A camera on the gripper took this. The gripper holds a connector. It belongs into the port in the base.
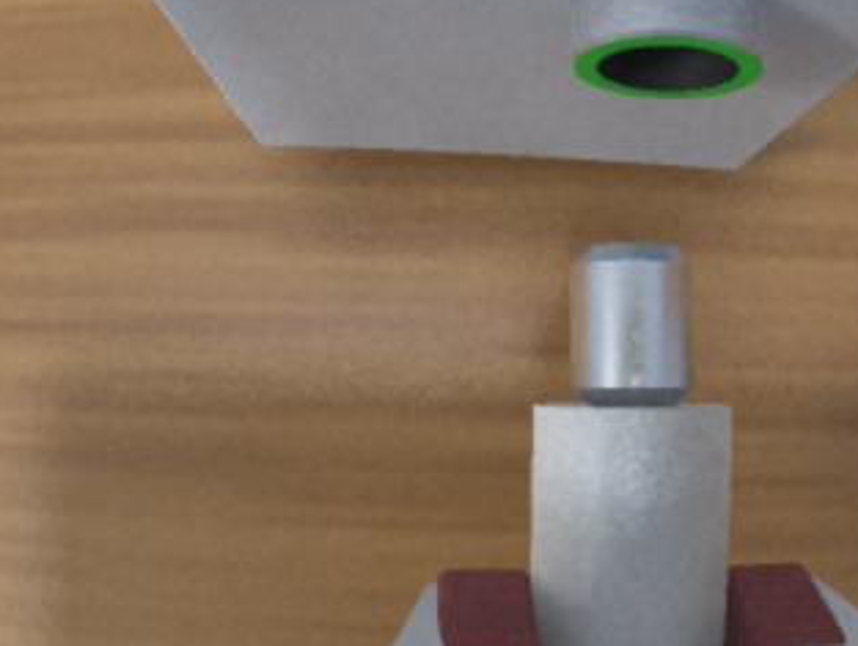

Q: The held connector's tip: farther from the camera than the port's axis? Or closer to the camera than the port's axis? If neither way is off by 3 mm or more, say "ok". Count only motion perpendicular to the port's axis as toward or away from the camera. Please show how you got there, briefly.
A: Tip at (633, 248), port at (668, 69)
Gap along the axis ≈ 12.8 mm
Pushed straight in, it lands at (635, 111)
Its miss has a component of 42.0 px farther from the camera
Scale that way ≈ 3.58 px/mm
Offset = 42.0 / 3.58 = 11.7 mm
So: farther
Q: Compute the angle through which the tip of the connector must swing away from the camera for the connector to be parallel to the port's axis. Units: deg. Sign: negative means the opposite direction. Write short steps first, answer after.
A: If it were straight, the connector would be seen about 81° from end-on
It's seen about 83° from end-on
Its back end leans 83 - 81 = 2° farther from the camera, so its tip points closer to the camera
So: 2
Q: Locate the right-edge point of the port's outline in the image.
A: (740, 71)
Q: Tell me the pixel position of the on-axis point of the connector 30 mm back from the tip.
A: (628, 582)
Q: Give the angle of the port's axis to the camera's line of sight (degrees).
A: 71 degrees
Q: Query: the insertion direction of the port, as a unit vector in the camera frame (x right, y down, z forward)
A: [0.05, -1.00, 0.07]
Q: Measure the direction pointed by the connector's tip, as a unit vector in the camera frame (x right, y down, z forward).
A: [0.01, -1.00, 0.04]
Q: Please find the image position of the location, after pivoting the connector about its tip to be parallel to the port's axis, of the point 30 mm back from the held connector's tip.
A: (617, 584)
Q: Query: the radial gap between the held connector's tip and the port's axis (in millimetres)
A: 12.1 mm
